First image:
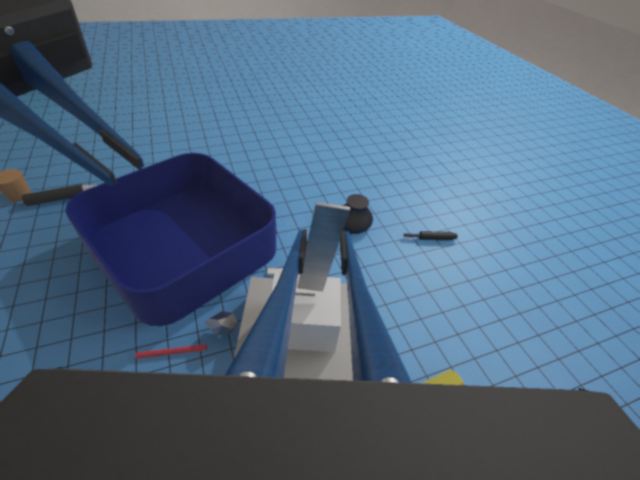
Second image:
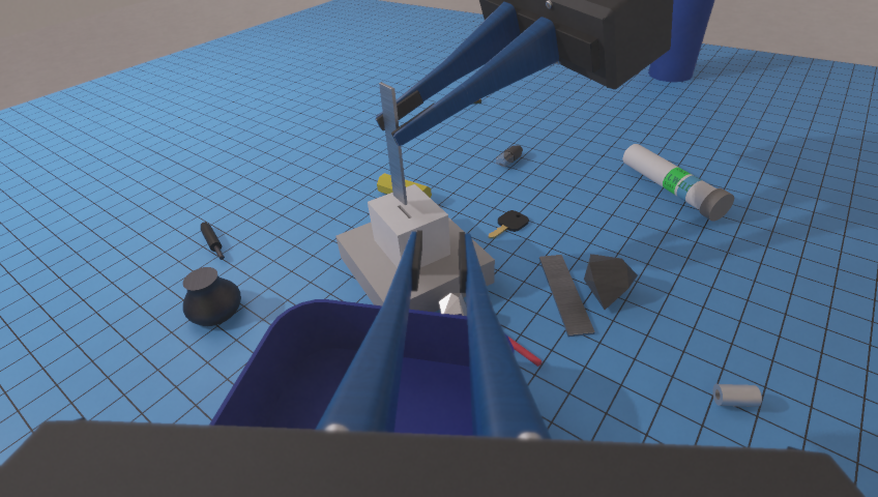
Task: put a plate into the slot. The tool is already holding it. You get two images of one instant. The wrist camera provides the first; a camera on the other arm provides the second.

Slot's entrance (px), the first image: [302, 294]
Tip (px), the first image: [310, 289]
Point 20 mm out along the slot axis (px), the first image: [303, 276]
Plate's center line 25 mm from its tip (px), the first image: [315, 267]
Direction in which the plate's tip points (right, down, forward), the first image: [-0.17, 0.64, 0.75]
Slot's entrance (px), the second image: [404, 211]
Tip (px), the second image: [400, 200]
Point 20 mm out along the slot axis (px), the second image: [401, 187]
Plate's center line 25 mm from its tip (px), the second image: [396, 167]
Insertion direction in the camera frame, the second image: [0.06, 0.76, 0.64]
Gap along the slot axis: 6.8 mm
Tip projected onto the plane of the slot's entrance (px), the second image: [401, 208]
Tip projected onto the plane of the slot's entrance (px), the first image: [309, 294]
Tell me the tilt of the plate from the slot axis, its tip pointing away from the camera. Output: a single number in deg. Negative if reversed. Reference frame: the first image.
3
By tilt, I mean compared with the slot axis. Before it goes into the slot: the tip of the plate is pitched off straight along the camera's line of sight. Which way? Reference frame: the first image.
Away from the lens
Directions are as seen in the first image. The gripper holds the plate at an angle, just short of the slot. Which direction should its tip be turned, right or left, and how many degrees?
Right, 6 degrees
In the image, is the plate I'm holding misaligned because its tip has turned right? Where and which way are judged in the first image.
No
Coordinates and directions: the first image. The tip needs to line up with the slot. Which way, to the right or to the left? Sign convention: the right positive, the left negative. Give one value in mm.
-5.1
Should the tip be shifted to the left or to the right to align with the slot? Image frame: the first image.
Left
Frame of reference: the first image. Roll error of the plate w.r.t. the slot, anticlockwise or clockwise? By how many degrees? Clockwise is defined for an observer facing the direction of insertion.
0 degrees
